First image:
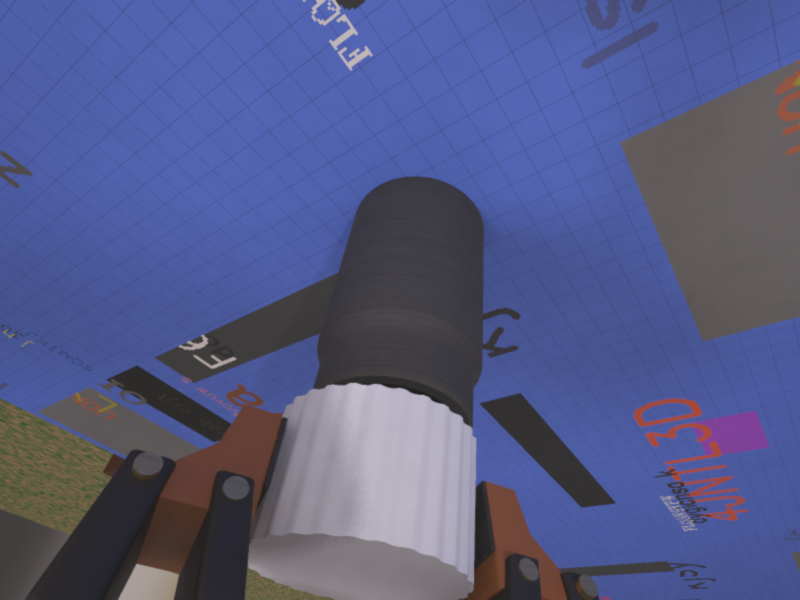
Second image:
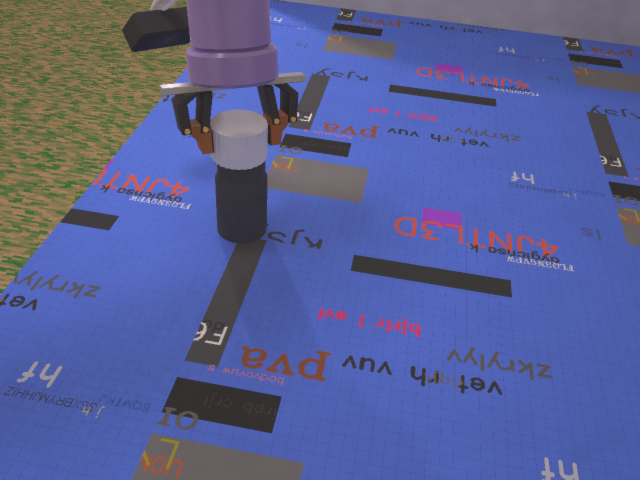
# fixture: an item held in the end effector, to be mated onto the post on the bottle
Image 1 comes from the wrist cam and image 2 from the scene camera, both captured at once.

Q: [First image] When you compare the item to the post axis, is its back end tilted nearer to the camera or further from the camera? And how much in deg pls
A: 0°
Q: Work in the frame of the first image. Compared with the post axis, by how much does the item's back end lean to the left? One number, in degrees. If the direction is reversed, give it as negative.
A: 0
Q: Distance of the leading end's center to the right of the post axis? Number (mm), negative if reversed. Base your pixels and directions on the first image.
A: -2
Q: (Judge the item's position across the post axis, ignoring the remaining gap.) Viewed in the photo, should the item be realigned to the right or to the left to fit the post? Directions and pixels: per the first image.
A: Right
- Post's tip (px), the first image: (389, 421)
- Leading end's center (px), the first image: (378, 438)
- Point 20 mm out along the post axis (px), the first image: (378, 498)
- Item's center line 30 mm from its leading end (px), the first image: (357, 567)
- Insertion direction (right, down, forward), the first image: [0.11, -0.72, 0.68]
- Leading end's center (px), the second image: (239, 154)
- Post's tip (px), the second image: (241, 158)
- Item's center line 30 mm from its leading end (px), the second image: (238, 124)
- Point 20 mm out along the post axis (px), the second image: (241, 139)
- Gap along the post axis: 5 mm
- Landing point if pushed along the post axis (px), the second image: (239, 159)
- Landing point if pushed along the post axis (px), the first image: (381, 420)
